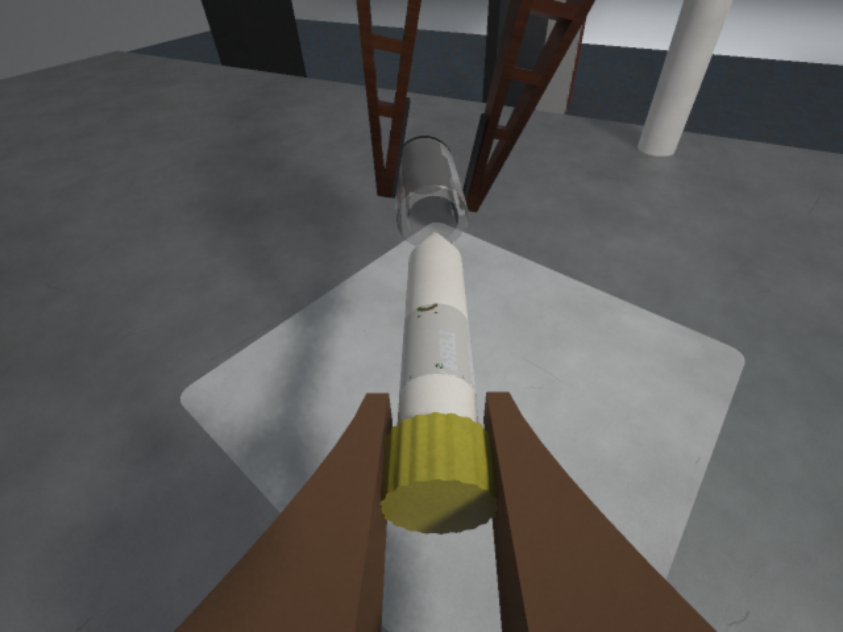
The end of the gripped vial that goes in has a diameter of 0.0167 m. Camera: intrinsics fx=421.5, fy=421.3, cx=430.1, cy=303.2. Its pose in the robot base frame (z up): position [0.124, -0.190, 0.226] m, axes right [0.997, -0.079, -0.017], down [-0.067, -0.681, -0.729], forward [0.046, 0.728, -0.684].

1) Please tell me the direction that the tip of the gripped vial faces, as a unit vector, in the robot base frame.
[0.08, 1.00, -0.06]
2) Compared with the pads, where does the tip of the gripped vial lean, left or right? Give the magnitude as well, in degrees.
0°
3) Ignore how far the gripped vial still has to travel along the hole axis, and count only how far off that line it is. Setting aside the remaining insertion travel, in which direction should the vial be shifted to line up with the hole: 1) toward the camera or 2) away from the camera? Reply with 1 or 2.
1
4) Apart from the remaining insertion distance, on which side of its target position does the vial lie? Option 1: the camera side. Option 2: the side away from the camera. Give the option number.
2
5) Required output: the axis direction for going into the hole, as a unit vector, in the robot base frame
[0.00, 1.00, -0.04]
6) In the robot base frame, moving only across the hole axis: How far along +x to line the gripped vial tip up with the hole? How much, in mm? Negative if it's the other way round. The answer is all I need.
0
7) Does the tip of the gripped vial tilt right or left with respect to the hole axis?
Right
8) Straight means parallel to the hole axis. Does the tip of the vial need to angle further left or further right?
Further left
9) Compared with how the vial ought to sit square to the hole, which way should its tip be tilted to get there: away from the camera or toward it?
Toward it
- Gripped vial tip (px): [434, 237]
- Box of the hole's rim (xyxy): [407, 195, 458, 241]
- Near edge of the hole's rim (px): [429, 196]
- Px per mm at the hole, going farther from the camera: 2.6
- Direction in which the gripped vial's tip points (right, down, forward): [0.00, -0.64, 0.77]
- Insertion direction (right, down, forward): [-0.08, -0.65, 0.75]
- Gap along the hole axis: 1 mm
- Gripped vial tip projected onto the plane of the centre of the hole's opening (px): [434, 236]
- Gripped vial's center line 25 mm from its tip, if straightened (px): [442, 283]
